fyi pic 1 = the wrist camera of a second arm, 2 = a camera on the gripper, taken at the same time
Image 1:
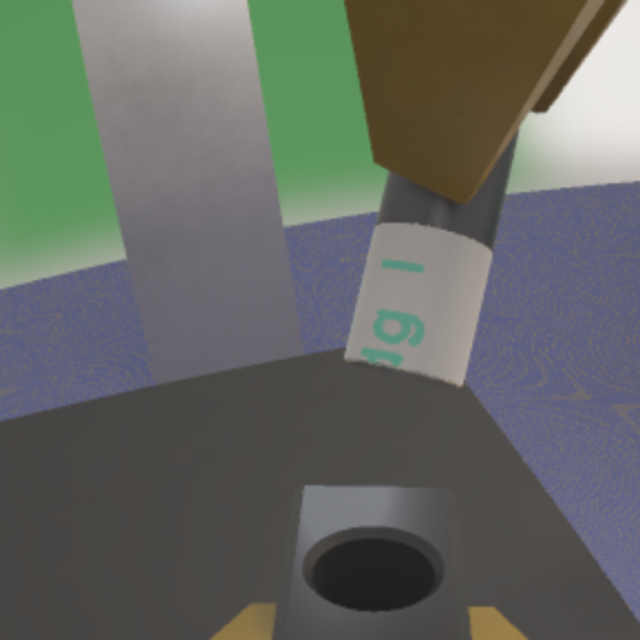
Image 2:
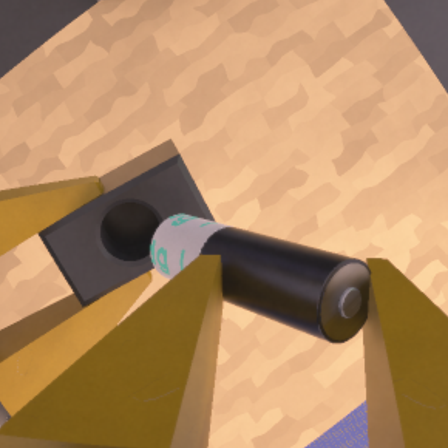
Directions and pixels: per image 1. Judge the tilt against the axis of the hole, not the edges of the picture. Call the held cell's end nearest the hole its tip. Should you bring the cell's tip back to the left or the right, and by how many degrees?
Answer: The right, 12°
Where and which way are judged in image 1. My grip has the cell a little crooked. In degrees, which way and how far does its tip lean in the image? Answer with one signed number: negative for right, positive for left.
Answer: 12°
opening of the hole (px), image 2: (130, 233)
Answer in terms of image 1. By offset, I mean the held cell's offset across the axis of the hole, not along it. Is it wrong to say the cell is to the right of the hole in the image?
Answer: No
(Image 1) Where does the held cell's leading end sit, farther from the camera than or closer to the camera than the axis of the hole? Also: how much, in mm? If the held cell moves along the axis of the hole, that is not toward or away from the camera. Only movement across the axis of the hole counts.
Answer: 15 mm farther
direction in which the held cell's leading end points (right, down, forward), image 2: [-0.67, -0.19, 0.72]
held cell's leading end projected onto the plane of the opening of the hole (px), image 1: (398, 520)
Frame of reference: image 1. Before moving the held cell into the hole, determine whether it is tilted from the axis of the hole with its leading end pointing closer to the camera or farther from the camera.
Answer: closer
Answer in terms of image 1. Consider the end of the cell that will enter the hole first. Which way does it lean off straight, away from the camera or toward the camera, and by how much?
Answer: Toward the camera, 29°
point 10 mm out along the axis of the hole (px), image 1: (374, 519)
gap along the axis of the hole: 30 mm
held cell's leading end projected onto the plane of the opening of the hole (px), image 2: (172, 224)
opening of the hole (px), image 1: (373, 566)
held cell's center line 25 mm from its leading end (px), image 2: (227, 263)
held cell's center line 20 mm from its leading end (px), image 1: (428, 264)
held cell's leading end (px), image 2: (177, 246)
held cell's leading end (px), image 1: (402, 374)
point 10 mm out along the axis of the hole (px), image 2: (130, 240)
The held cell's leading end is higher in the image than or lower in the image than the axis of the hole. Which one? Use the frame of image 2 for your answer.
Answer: higher
